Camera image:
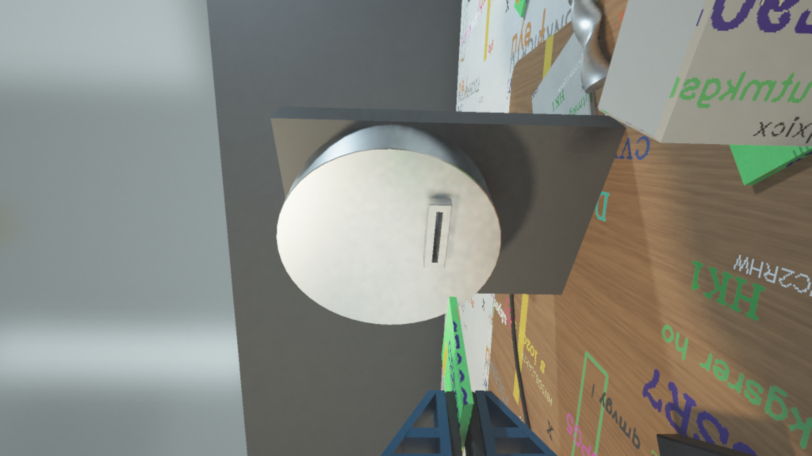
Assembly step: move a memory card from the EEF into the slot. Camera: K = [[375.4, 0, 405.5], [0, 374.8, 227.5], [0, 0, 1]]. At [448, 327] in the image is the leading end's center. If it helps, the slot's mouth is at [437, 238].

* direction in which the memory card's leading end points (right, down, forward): [0.01, -0.53, 0.85]
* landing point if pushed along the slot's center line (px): [437, 238]
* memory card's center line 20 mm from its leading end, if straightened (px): [456, 391]
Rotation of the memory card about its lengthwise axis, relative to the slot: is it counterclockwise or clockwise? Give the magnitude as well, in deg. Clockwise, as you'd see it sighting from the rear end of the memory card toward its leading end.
0°
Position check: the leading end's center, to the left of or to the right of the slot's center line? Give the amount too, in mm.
0.2 mm right
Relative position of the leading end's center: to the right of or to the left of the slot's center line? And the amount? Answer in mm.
0.2 mm right
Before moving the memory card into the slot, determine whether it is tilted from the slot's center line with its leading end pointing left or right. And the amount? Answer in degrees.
0°
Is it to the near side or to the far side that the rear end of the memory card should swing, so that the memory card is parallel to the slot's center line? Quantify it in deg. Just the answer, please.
4° to the far side
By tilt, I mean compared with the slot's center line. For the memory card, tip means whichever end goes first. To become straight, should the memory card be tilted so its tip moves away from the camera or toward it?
It should be tilted so its tip moves toward the camera.
